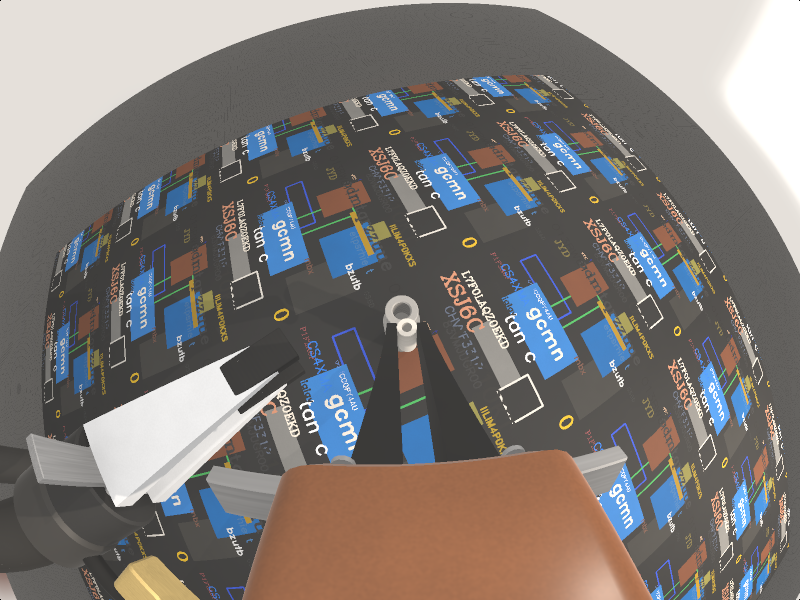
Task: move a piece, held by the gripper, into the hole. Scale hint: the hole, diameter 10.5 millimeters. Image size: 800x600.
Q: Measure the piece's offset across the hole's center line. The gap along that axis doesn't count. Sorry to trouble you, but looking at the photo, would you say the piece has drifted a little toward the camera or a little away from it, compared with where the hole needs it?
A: toward
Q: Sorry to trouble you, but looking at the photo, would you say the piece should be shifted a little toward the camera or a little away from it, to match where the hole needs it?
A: away
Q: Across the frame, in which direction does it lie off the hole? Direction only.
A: right
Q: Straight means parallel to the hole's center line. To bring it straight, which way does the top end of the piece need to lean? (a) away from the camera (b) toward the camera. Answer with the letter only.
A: b
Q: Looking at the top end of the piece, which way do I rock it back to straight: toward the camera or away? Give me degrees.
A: Toward the camera, 7°
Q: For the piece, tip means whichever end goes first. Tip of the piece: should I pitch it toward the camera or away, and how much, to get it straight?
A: Away, 7°
